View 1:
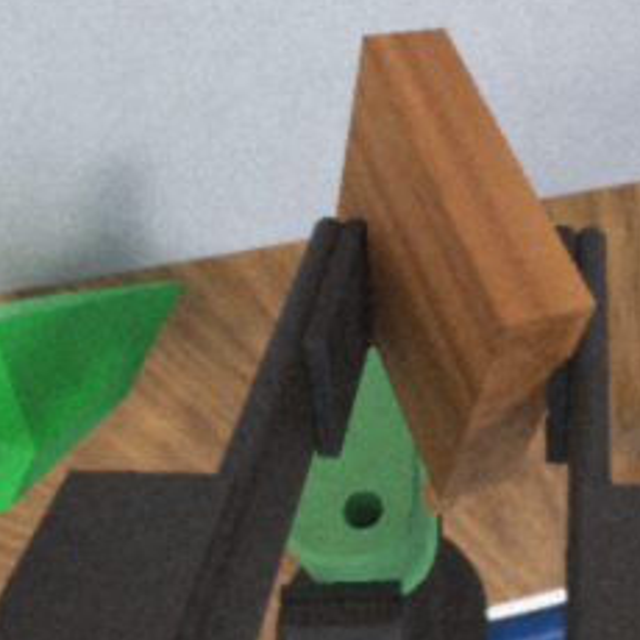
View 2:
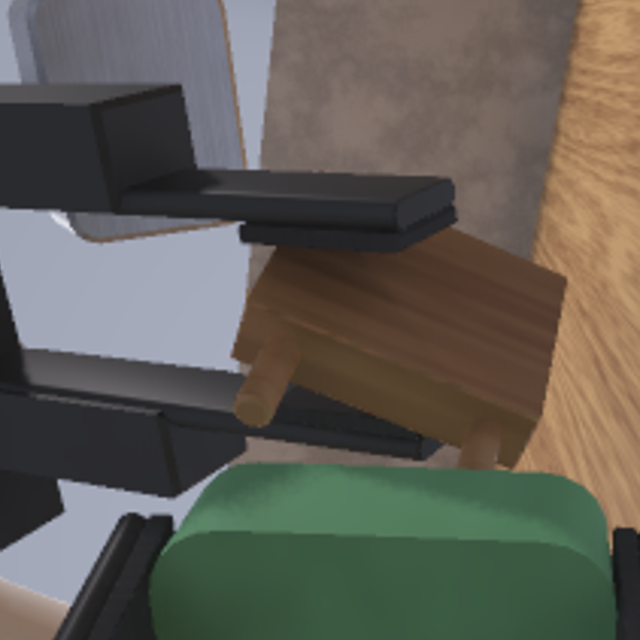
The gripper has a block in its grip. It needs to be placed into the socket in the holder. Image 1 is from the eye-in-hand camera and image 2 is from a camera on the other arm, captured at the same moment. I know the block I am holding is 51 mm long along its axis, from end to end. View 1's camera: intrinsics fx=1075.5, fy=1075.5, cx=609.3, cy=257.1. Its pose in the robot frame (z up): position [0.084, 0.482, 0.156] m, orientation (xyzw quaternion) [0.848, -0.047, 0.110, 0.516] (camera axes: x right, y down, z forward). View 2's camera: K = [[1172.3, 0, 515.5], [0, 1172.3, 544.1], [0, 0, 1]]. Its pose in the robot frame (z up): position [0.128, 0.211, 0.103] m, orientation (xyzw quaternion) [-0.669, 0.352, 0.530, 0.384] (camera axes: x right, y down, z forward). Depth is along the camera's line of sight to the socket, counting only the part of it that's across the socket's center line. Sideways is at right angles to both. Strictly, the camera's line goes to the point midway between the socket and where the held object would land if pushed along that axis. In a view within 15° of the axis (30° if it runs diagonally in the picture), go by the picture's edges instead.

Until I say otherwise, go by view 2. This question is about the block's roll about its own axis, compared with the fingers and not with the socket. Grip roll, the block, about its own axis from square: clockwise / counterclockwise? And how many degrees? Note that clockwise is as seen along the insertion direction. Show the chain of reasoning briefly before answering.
Across its tip, its midline runs from (232, 406) to (485, 505)
Square in the fingers, that would run from (233, 455) to (493, 457)
So it's rolled about 27° counterclockwise
Answer: 27° counterclockwise
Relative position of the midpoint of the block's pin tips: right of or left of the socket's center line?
left
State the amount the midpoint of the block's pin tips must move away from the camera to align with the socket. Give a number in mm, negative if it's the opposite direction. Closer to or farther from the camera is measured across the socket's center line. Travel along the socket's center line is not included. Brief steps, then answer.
View 2: tip at (361, 456), socket at (375, 521)
View 1: tip at (402, 411), socket at (367, 416)
Let g be the gap along the axis, d the offset away from view 2's camera, and s the offset to the right in view 2
s ≈ -4.0 mm
In view 2 it looks 7.0 mm out along the axis: 0.44 g - 0.9 d - 0.03 s = 7.0
In view 1 it looks 4.5 mm across the axis (right is positive): -1.0 d + 0.08 s = 4.5
Solving: g = 5.8 mm, d = -4.8 mm
Answer: 4.8
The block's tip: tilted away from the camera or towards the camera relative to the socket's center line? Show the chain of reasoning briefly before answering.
Tip at (361, 456)
50 mm back along its center line: (435, 252)
If it were straight, that would be at (406, 337)
The difference has a component of 94.3 px towards the camera
At about 6.35 px/mm, that's 94.3 / 6.35 = 14.9 mm
Its back end leans asin(14.9 / 50) = 17° that way, so its tip points away from the camera
Answer: away
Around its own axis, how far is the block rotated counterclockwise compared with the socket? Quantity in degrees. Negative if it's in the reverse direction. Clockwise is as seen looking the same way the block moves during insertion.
22
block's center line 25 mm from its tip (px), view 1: (431, 304)
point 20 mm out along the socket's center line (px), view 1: (339, 350)
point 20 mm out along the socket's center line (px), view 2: (395, 457)
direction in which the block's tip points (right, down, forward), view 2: [-0.13, 0.67, -0.73]
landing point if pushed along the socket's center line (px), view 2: (354, 475)
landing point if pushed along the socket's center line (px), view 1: (408, 428)
